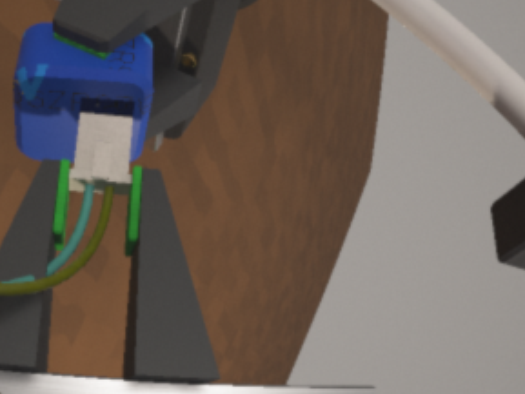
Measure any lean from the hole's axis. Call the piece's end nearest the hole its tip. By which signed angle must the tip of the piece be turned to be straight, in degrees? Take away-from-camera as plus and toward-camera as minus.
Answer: +15°

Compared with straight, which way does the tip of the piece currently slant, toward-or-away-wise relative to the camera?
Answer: Toward the camera

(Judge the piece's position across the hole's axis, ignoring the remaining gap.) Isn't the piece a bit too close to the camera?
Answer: No

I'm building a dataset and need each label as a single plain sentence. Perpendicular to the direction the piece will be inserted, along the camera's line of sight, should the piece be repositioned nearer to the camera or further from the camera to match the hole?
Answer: It should be repositioned nearer to the camera.

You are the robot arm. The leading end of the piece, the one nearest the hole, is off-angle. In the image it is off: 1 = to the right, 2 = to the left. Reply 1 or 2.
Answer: 1
